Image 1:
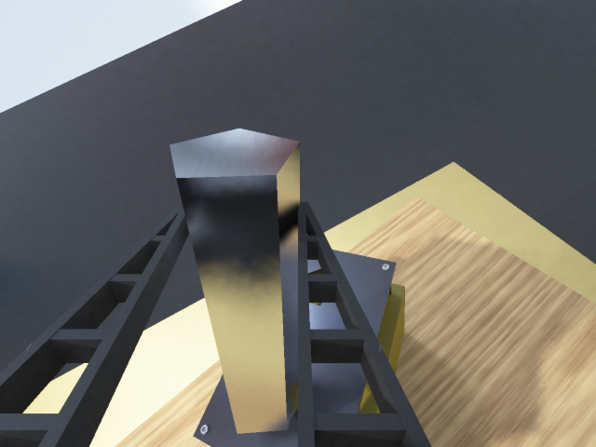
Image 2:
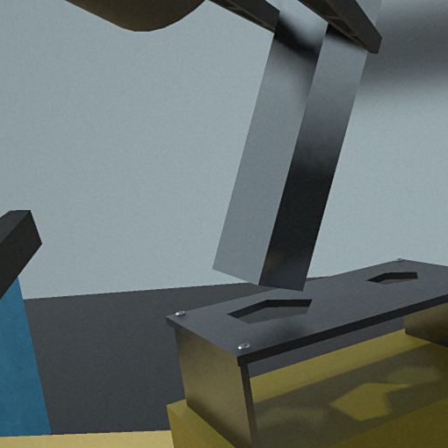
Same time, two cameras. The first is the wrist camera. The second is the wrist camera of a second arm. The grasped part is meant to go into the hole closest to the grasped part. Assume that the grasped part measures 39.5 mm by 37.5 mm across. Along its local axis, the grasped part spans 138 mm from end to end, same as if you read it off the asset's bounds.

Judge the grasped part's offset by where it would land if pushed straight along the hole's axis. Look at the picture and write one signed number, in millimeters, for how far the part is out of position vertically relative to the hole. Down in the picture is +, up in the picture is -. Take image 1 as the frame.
+5.2 mm
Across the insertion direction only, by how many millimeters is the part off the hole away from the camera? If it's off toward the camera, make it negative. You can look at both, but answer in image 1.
-2.1 mm
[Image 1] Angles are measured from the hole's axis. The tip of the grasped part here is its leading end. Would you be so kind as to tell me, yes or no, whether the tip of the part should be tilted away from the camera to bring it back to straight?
No
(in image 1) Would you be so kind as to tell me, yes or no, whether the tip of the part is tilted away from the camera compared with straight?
Yes
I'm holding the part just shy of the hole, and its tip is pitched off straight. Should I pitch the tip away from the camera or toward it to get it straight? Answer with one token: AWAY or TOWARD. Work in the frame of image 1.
TOWARD
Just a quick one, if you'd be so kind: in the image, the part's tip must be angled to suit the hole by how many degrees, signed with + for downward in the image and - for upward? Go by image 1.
-22°
